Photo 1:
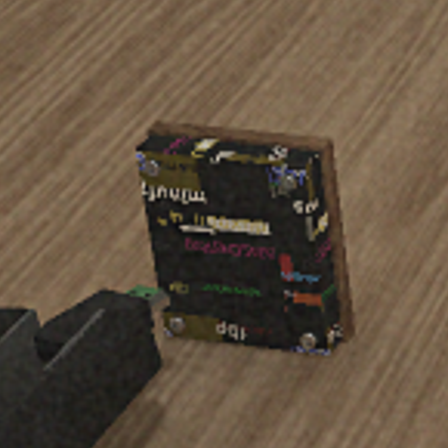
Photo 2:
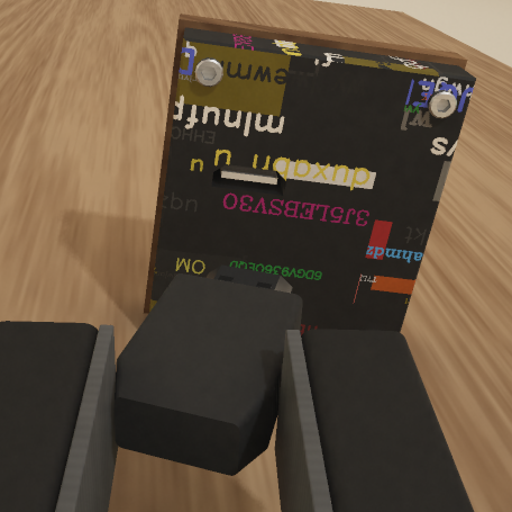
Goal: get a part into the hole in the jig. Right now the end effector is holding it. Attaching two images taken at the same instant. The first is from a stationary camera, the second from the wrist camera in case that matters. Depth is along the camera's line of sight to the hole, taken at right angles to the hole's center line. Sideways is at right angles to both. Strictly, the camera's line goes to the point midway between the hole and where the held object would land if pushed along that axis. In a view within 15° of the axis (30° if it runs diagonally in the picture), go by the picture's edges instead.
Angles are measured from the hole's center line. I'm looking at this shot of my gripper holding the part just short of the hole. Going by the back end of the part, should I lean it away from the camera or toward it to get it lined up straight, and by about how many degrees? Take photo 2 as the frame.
Away from the camera, 5°
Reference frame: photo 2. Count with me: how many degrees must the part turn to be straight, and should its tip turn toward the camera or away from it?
5 degrees, toward the camera.
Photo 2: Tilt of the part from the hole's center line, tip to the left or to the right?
Right
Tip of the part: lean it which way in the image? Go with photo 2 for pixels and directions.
Left
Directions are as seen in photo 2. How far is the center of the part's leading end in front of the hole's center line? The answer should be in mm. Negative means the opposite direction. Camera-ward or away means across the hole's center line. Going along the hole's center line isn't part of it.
-6.0
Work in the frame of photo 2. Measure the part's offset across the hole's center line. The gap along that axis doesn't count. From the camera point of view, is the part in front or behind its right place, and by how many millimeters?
Behind, 6.0 mm
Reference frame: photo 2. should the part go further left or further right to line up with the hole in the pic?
further right
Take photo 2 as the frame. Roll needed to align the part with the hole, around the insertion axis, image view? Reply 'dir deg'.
cw 6
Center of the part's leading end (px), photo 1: [152, 293]
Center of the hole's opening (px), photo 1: [196, 230]
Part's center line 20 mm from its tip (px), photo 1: [100, 324]
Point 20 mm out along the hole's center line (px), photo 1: [163, 262]
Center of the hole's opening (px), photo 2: [249, 179]
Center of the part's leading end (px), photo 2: [250, 281]
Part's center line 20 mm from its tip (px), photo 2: [216, 351]
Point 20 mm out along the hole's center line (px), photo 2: [256, 225]
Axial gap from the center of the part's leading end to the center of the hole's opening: 27.6 mm
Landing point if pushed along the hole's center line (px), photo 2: [242, 208]
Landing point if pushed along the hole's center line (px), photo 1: [197, 248]
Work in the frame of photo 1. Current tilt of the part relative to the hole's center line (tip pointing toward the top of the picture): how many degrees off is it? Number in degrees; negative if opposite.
-12
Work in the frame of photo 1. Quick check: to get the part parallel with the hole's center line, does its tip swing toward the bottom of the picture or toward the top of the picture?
Up
